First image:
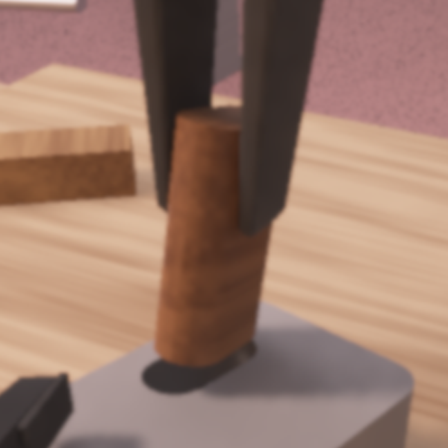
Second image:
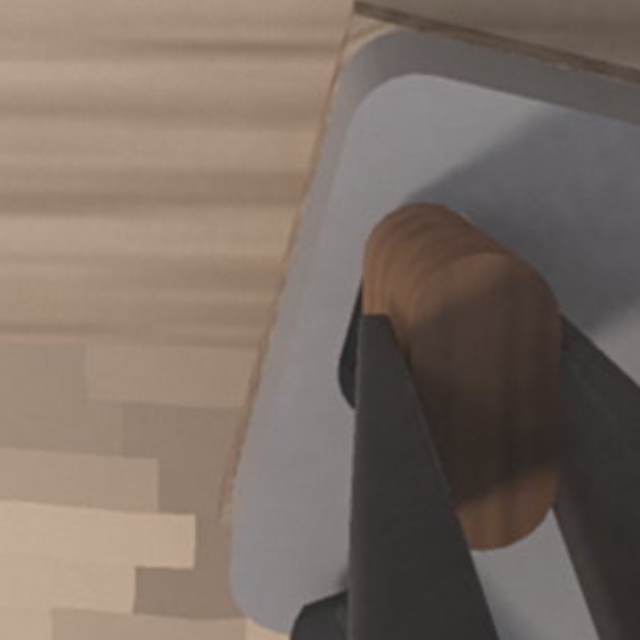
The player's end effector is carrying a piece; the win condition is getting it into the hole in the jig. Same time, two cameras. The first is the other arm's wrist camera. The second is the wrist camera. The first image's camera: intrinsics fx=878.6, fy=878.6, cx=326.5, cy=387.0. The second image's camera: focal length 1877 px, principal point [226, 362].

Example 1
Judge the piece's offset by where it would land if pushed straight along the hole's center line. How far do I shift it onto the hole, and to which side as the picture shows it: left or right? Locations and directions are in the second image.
1.0 mm to the left
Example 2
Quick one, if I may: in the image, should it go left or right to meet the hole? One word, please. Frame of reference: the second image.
left
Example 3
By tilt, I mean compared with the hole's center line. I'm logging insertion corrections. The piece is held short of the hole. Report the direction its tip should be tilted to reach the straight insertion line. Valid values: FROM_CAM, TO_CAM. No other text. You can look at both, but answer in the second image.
TO_CAM
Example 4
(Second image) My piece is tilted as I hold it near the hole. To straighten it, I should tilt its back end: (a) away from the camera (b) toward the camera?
a
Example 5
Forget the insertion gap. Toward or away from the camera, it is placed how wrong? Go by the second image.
Too much toward the camera
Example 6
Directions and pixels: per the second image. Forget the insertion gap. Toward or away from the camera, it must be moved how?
Away from the camera
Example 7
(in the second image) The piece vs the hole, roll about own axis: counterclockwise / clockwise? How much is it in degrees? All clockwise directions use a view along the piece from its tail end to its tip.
counterclockwise, 14°
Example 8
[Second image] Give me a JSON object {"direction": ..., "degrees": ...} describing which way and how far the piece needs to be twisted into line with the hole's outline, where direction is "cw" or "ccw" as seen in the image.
{"direction": "cw", "degrees": 14}
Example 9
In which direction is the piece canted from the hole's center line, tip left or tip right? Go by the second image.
left
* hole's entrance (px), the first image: [200, 361]
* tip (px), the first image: [206, 339]
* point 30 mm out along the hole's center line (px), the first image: [198, 224]
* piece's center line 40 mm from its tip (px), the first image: [233, 139]
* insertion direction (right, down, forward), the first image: [-0.07, 0.82, 0.57]
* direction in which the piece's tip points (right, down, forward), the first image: [-0.18, 0.88, 0.44]
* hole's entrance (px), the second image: [411, 317]
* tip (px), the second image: [421, 323]
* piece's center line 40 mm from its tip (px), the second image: [478, 395]
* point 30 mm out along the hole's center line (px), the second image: [433, 418]
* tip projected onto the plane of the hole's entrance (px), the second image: [418, 308]
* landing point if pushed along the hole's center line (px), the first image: [206, 359]
